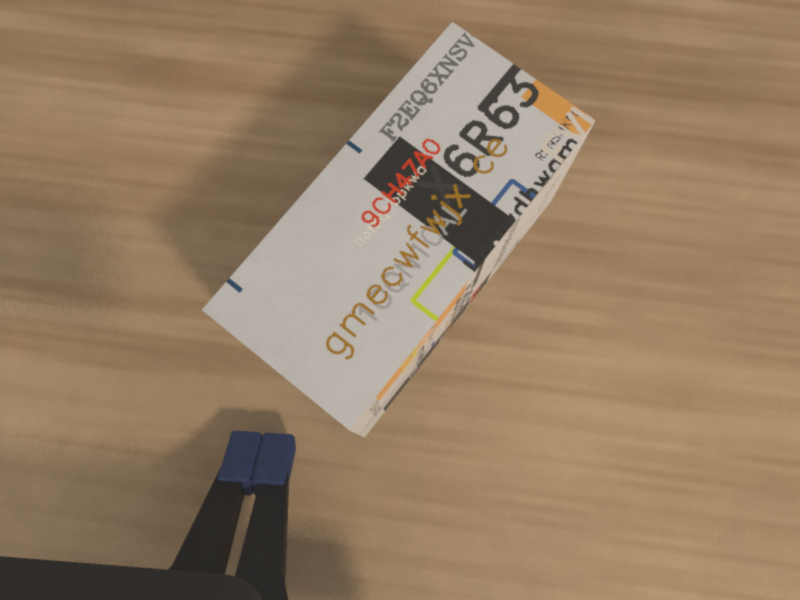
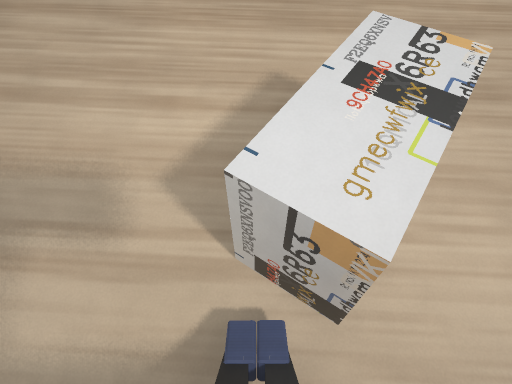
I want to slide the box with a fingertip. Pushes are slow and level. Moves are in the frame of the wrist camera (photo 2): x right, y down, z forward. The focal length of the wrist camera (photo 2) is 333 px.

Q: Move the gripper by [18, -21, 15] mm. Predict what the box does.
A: It slides along with almost no turn.

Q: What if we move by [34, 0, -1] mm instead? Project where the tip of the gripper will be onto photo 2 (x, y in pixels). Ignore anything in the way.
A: [367, 330]
